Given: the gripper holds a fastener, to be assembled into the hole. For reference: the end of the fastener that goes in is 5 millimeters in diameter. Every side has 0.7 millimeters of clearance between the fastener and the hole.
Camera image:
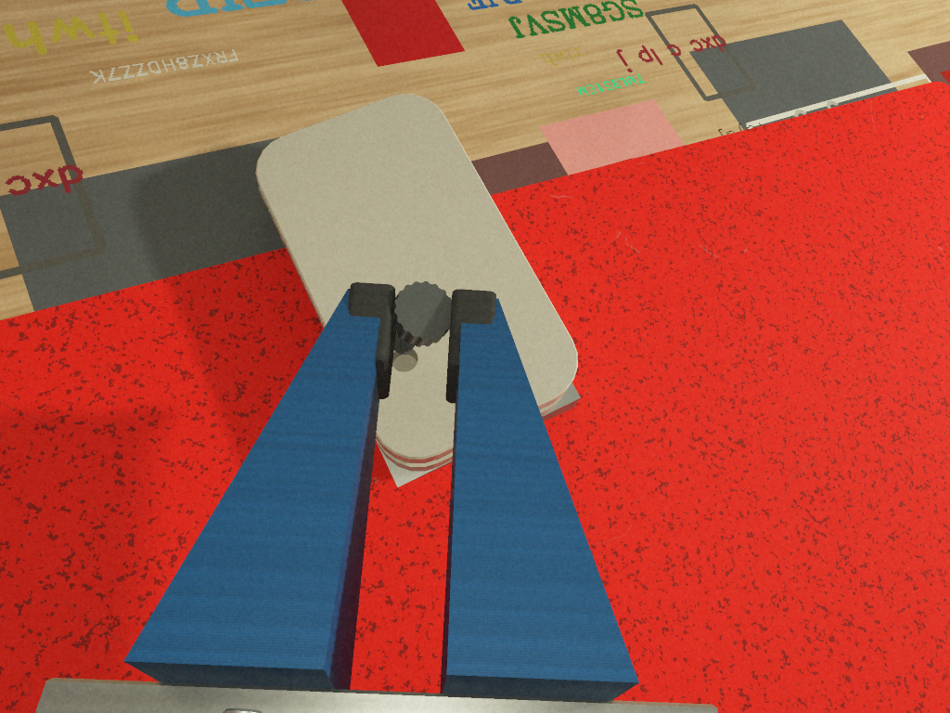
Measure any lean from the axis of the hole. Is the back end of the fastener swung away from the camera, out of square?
No
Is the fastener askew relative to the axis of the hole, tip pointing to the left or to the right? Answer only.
left
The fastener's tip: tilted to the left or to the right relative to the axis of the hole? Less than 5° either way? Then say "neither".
left
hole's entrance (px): (404, 359)
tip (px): (402, 343)
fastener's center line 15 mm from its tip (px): (417, 320)
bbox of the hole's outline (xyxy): [390, 346, 417, 372]
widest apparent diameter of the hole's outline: 27 px
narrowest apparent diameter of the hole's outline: 26 px
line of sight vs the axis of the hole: 18°
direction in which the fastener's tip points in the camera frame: [-0.30, 0.29, 0.91]
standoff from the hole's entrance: 10 mm
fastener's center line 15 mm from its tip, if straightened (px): (399, 318)
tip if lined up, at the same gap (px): (402, 344)
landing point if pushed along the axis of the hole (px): (404, 358)
